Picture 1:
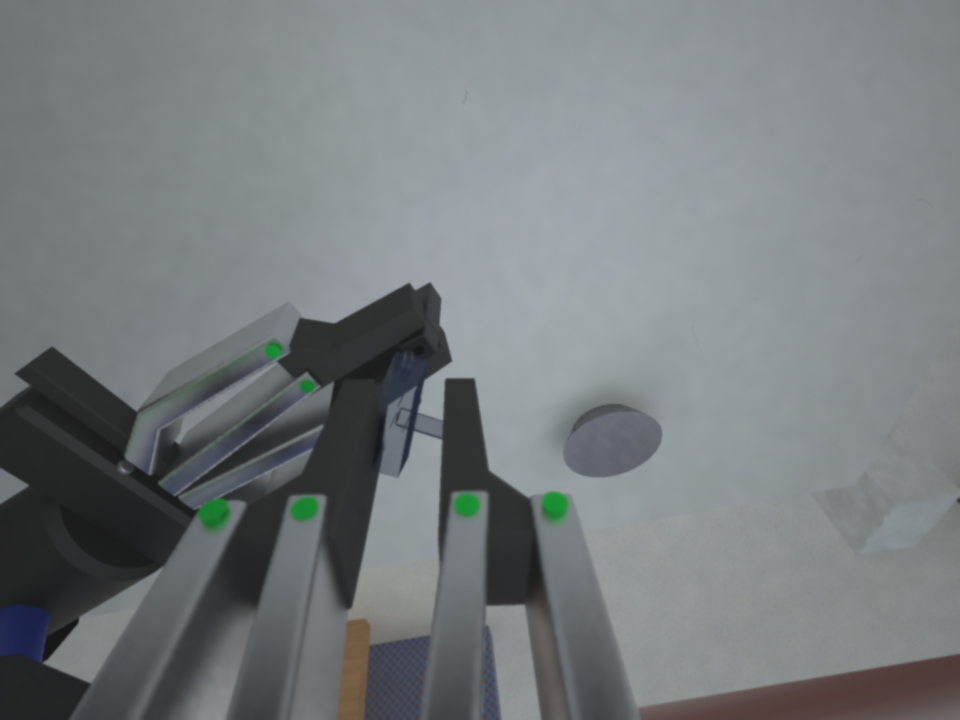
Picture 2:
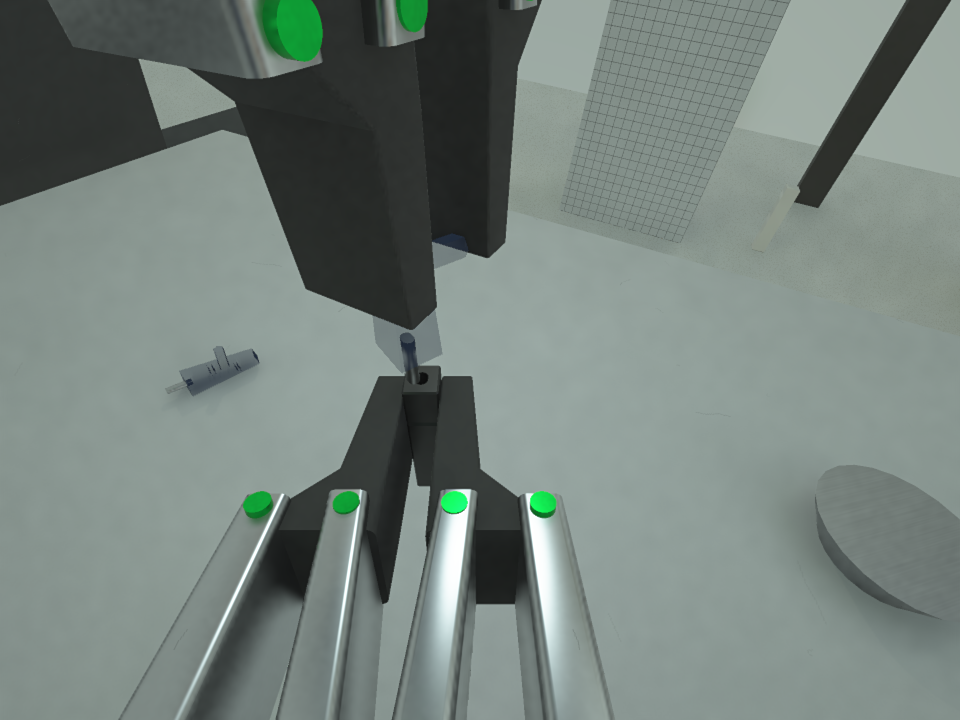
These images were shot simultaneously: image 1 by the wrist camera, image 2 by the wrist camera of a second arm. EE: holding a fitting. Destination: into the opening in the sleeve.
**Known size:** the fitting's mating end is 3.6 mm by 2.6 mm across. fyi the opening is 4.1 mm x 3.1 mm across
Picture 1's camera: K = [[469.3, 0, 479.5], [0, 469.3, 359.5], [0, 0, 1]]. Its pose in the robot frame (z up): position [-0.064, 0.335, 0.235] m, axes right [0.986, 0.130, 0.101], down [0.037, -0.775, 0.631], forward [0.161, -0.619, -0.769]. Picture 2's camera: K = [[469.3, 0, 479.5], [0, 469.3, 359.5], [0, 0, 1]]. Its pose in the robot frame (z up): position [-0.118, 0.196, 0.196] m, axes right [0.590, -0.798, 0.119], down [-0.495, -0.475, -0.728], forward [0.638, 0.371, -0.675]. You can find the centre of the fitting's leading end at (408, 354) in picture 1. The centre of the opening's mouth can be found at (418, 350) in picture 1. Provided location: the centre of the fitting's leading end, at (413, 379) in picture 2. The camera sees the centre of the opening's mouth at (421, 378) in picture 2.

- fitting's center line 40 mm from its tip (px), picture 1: (392, 446)
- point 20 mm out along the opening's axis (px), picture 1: (412, 389)
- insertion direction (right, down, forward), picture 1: [-0.03, -0.55, 0.83]
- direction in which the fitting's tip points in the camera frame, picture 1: [-0.03, -0.55, 0.83]
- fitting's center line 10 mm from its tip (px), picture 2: (408, 345)
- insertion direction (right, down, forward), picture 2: [0.00, 0.73, 0.69]
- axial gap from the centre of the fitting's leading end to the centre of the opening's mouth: 0.0022 m
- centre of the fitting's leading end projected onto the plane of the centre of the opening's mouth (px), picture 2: (413, 386)
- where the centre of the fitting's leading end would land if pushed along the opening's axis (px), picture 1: (409, 350)
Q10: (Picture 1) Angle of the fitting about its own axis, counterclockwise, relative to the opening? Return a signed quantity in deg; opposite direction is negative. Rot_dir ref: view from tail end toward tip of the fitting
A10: +36
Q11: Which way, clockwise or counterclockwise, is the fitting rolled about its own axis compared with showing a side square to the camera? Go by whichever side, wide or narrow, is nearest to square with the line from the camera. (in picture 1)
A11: clockwise
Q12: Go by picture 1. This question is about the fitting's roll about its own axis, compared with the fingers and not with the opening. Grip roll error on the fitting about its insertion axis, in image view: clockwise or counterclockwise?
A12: clockwise
